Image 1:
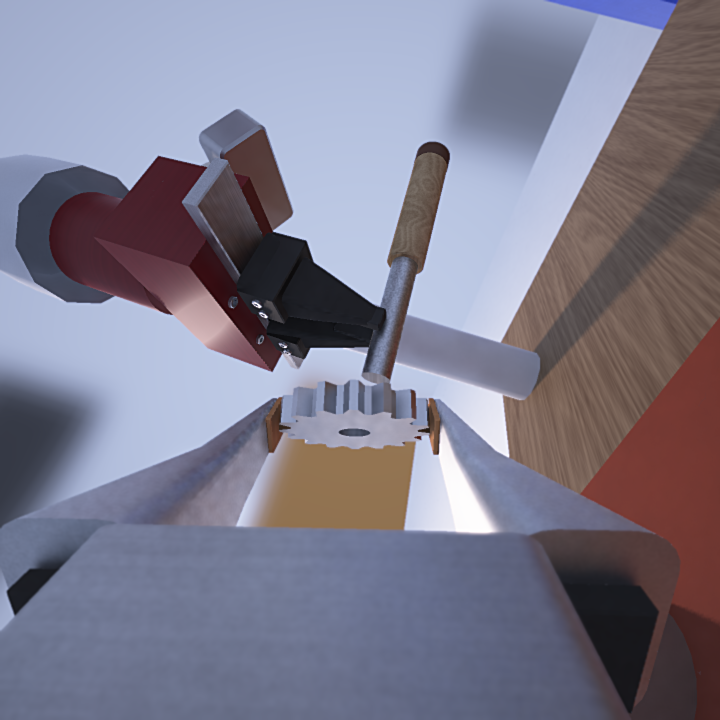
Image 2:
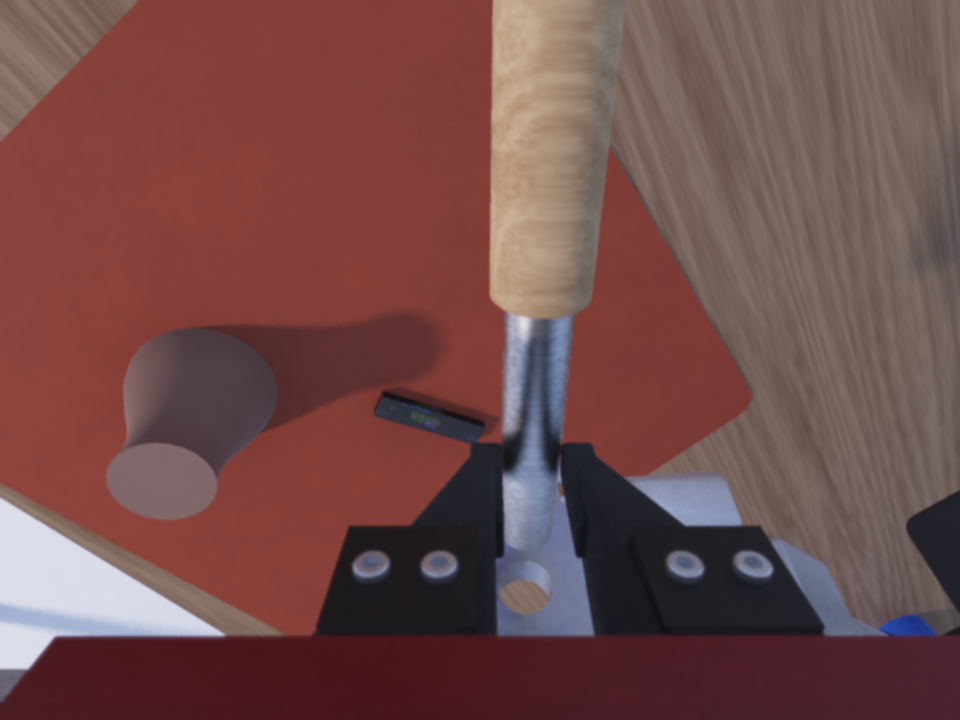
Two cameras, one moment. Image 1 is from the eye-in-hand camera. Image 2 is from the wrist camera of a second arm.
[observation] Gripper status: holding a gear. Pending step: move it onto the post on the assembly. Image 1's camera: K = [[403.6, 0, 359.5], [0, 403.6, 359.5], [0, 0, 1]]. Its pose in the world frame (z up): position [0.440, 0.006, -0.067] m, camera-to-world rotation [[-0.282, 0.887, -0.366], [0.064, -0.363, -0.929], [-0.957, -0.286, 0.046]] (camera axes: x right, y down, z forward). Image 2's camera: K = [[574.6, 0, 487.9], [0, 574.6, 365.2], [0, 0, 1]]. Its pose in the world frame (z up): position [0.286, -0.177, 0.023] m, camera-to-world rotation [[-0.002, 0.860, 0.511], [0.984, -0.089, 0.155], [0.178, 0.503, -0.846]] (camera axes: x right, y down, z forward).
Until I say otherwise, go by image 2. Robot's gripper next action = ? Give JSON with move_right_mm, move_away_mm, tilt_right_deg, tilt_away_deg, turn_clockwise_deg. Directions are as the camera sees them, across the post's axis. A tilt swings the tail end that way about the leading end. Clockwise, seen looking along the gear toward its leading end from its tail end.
{"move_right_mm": -0.7, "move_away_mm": 5.1, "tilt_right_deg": 1, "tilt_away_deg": -13, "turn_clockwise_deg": 0}
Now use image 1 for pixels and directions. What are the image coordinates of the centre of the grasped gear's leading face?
(355, 406)
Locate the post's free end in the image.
(375, 378)
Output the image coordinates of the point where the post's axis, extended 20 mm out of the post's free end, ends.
(363, 424)
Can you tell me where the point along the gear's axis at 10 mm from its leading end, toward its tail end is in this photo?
(354, 431)
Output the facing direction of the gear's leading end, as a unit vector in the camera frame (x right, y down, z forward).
[0.02, -0.91, 0.42]
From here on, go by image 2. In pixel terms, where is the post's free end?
(525, 528)
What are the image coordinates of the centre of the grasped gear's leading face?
(525, 586)
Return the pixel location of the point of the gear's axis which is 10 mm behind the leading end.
(523, 603)
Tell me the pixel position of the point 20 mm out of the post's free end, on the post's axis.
(522, 584)
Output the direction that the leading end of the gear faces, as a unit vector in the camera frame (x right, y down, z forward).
[-0.01, -0.69, -0.72]
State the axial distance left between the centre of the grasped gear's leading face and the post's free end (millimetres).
14 mm
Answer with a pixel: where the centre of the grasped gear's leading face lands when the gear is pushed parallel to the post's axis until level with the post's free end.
(527, 546)
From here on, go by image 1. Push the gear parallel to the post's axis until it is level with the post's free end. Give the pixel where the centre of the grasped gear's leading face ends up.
(363, 375)
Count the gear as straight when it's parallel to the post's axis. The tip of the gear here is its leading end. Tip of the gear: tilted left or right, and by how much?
Left by 13°
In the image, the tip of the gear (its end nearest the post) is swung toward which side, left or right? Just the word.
left
